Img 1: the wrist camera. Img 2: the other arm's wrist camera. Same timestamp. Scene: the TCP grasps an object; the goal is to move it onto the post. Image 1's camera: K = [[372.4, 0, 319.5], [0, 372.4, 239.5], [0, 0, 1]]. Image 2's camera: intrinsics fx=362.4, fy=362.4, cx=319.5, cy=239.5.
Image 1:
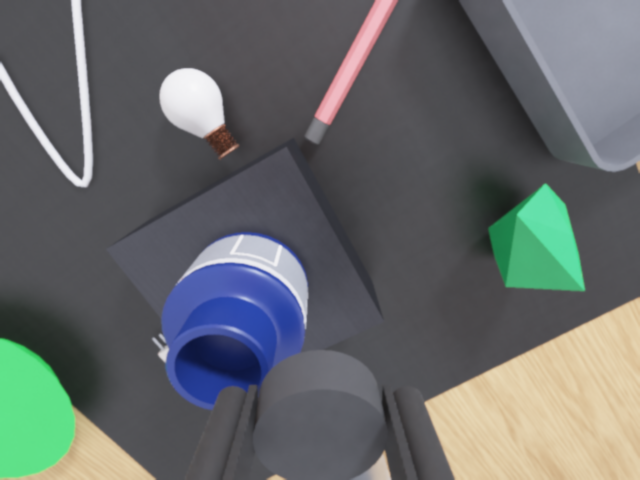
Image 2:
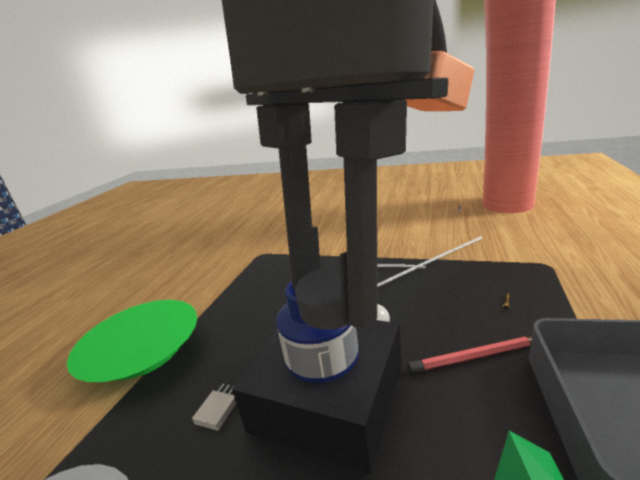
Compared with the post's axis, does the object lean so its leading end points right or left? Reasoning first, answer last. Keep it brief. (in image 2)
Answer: Leading end at (332, 307)
10 mm back along its center line: (329, 292)
If it were straight, that would be at (329, 292)
The difference has a component of 0.5 px left
At about 1.82 px/mm, that's 0.5 / 1.82 = 0.3 mm
Its rear end leans asin(0.3 / 10) = 2° that way, so its leading end points right
Final answer: Right
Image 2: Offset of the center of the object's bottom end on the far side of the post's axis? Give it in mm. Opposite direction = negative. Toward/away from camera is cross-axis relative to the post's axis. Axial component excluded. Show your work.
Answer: Image 2: leading end at (332, 307), post at (310, 286)
Image 1: leading end at (319, 397), post at (218, 371)
Let g be the gap along the axis, d the offset away from image 2's camera, and s the offset to the right in image 2
s ≈ 11.0 mm
In image 2 it looks -13.6 mm out along the axis: 0.85 g + 0.53 d - 0.01 s = -13.6
In image 1 it looks 31.6 mm across the axis (right is positive): -0.98 d + 0.2 s = 31.6
Solving: g = 2.8 mm, d = -30.0 mm
Final answer: -30.0
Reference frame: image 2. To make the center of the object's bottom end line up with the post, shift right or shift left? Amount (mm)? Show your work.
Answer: Leading end at (332, 307), post at (310, 286)
Gap along the axis ≈ 2.9 mm
Pushed straight on, it lands at (332, 311)
Its miss has a component of 18.4 px right
Scale that way ≈ 1.66 px/mm
Offset = 18.4 / 1.66 = 11.1 mm
Final answer: Left, 11.1 mm
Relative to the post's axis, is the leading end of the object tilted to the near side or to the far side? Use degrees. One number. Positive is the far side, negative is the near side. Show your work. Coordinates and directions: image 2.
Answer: Leading end at (332, 307)
10 mm back along its center line: (329, 292)
If it were straight, that would be at (329, 292)
The difference has a component of 0.6 px to the near side
At about 1.01 px/mm, that's 0.6 / 1.01 = 0.6 mm
Its rear end leans asin(0.6 / 10) = 3° that way, so its leading end points to the far side
Final answer: 3
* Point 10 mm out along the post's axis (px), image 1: (208, 395)
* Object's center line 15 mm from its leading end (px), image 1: (320, 440)
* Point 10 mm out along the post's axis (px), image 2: (307, 272)
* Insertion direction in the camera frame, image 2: [0.13, 0.90, 0.42]
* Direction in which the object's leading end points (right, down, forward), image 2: [0.15, 0.87, 0.47]
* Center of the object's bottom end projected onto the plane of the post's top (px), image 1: (319, 390)
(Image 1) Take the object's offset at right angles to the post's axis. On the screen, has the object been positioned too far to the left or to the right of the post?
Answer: It has been positioned too far to the right.
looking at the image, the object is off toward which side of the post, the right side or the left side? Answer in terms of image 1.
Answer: the right side
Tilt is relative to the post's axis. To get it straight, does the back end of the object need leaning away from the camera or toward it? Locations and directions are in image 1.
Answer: Toward the camera
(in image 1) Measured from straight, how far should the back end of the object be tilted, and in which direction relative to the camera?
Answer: 3°, toward the camera
